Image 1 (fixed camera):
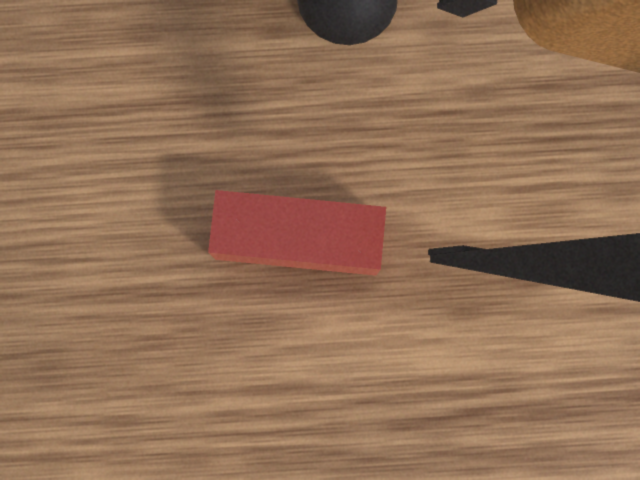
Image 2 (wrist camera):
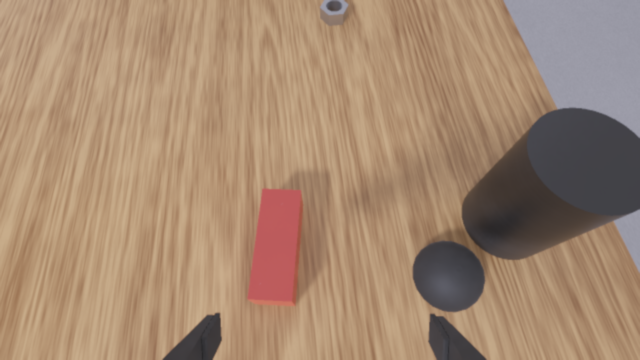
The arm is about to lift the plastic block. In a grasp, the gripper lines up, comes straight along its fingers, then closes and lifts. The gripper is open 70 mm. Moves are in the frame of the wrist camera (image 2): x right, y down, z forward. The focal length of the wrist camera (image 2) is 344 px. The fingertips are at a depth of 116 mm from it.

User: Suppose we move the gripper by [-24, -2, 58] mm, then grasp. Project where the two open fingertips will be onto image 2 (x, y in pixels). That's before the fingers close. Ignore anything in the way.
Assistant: [207, 274] and [345, 274]

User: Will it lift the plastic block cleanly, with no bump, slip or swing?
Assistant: Yes.
